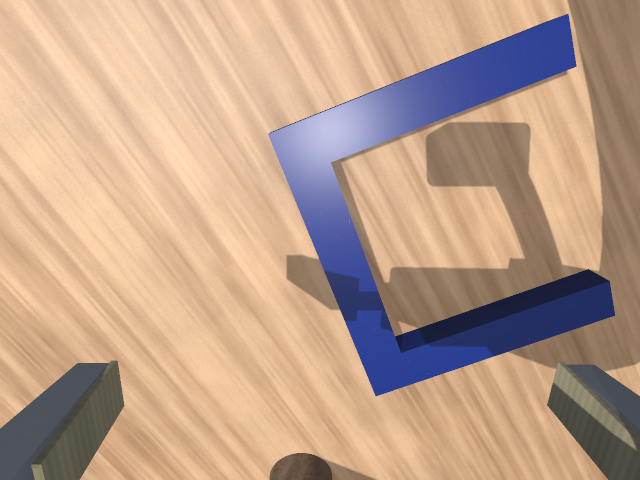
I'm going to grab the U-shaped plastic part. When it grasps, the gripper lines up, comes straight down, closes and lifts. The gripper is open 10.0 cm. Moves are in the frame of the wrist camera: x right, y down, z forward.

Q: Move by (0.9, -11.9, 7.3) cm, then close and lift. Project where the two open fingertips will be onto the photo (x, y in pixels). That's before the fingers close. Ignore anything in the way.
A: (231, 27) and (471, 37)

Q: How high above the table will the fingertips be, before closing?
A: 0.2 cm

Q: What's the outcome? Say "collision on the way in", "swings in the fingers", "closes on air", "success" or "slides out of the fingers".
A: collision on the way in

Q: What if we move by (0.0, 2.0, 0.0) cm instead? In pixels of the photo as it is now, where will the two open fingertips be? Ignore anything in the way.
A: (121, 473) and (551, 469)

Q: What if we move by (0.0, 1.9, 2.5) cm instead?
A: (165, 415) and (502, 414)

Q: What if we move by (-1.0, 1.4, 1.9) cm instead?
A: (121, 409) and (478, 408)

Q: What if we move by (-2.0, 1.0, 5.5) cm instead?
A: (142, 355) and (412, 356)
